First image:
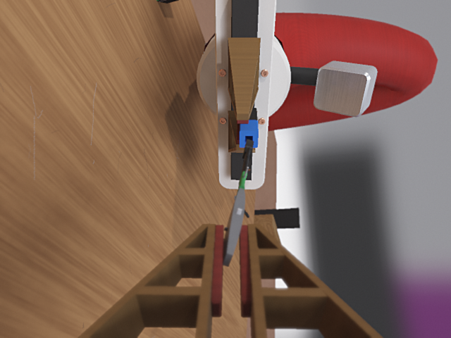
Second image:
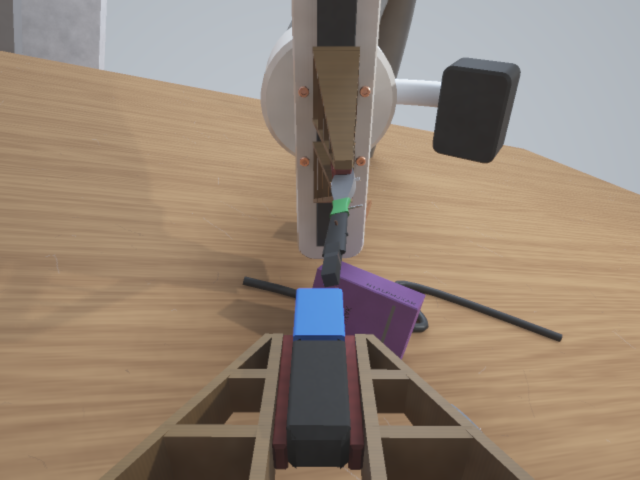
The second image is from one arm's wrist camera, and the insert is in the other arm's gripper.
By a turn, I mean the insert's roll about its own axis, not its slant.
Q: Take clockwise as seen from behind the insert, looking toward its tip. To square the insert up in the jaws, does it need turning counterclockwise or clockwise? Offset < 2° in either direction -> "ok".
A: Counterclockwise
